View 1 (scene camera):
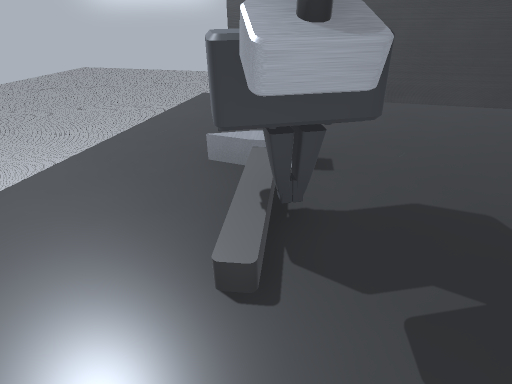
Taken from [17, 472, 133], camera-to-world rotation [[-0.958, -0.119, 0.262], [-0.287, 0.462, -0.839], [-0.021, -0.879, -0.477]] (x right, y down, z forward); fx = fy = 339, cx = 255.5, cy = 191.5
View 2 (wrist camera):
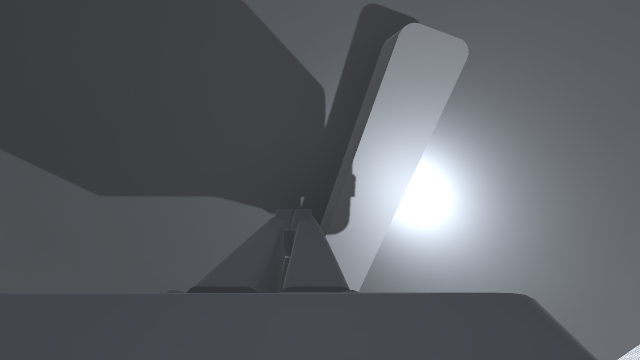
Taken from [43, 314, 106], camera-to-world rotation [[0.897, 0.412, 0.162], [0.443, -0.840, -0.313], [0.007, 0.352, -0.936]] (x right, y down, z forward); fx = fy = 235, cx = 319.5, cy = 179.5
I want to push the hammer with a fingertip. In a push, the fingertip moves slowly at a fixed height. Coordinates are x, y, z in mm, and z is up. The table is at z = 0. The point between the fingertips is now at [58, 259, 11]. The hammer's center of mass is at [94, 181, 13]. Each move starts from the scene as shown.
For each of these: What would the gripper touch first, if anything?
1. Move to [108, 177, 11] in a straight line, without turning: The hammer
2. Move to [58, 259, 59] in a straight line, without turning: Nothing
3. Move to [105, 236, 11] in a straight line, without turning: The hammer
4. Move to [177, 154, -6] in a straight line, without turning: The hammer
